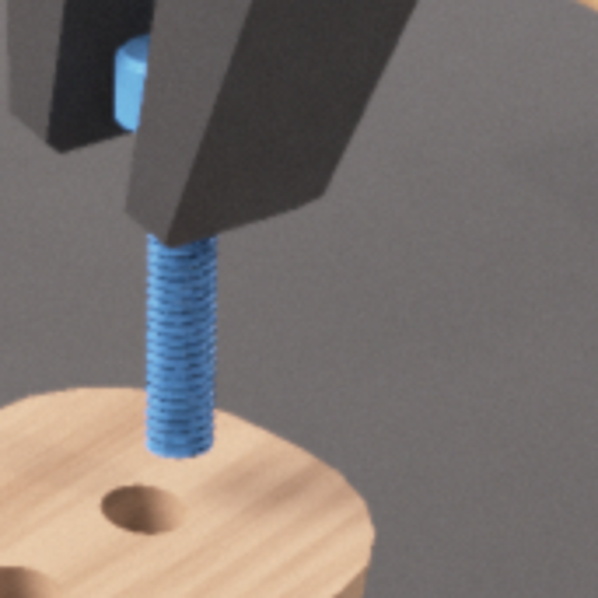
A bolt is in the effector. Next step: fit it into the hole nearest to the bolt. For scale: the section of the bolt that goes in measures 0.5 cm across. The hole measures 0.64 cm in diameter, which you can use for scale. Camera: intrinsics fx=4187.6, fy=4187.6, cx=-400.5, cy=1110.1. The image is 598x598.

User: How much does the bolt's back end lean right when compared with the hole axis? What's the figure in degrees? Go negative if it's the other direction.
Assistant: -6.9

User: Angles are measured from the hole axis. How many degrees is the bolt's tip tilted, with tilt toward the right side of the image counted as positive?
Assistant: 6.9°

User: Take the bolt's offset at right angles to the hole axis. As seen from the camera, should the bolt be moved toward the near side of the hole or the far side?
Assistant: near

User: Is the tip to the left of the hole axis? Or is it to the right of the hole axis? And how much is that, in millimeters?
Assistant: 1.9 mm right

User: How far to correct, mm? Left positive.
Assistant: 1.9 mm

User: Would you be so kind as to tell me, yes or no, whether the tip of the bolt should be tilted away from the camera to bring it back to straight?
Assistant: Yes
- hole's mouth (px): (144, 509)
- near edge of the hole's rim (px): (140, 533)
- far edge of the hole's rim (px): (147, 485)
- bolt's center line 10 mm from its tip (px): (181, 314)
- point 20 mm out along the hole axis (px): (178, 266)
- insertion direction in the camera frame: [-0.03, 0.74, 0.67]
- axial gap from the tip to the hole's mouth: 4.4 mm
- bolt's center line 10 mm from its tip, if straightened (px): (197, 325)
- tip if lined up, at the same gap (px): (151, 457)
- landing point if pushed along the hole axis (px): (172, 497)
